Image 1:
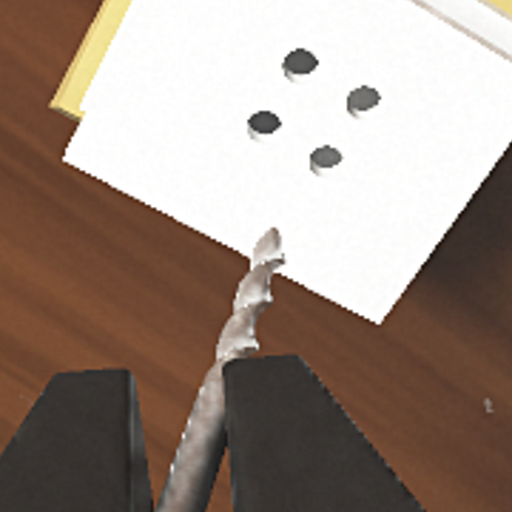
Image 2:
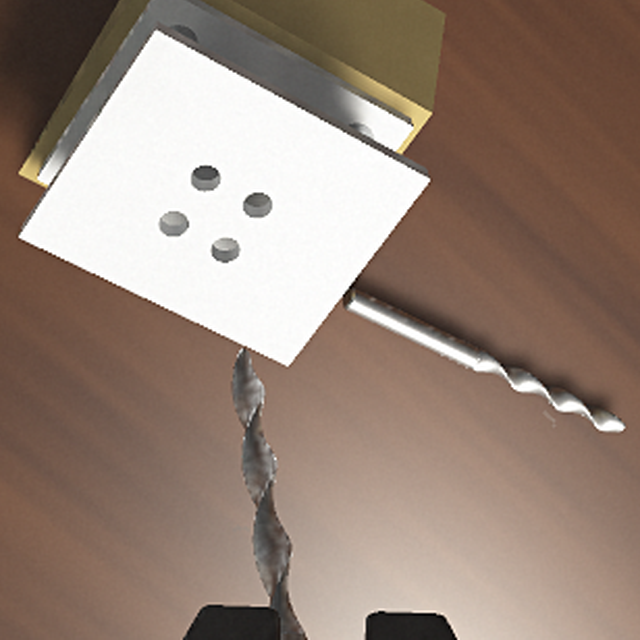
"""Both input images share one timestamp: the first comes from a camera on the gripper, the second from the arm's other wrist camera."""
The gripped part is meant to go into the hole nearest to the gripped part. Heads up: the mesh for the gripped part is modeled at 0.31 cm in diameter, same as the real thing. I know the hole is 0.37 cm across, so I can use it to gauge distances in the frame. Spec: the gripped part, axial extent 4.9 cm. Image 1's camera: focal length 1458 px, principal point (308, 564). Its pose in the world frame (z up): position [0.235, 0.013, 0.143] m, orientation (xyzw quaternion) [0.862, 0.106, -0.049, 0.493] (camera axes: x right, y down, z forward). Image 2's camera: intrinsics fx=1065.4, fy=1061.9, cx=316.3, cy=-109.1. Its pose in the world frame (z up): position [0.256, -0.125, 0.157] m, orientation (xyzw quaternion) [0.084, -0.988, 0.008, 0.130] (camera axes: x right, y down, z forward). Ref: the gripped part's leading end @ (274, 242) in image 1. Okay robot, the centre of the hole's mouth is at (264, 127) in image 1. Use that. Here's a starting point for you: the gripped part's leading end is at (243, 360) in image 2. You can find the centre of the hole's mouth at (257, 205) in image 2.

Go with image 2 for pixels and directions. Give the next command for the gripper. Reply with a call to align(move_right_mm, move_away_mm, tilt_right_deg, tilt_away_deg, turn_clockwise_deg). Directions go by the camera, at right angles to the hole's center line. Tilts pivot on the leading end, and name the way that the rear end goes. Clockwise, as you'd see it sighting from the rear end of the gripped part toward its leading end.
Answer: align(1.9, -0.7, -6, -5, 0)

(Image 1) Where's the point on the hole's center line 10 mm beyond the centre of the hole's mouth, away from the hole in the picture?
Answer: (260, 173)

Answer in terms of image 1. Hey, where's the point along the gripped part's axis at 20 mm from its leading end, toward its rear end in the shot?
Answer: (236, 351)

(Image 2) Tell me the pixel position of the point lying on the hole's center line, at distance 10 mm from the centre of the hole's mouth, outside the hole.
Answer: (259, 258)

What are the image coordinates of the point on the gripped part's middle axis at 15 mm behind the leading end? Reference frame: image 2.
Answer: (264, 498)

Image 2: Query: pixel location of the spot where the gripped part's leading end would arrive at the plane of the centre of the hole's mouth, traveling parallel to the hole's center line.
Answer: (241, 211)

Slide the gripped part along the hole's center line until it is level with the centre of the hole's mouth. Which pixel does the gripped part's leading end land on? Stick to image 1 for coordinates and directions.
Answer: (283, 120)

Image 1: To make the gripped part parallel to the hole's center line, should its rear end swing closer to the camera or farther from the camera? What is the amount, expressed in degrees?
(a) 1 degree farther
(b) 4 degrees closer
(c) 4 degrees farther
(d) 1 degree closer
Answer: c
